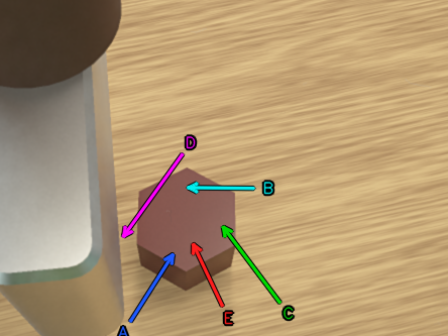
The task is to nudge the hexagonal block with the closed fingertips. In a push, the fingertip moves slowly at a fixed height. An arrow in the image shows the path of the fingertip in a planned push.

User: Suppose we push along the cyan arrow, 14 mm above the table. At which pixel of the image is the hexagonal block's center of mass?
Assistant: (186, 230)

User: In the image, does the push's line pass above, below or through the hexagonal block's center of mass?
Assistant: Above it

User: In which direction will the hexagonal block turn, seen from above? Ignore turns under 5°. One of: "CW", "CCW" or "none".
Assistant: CCW
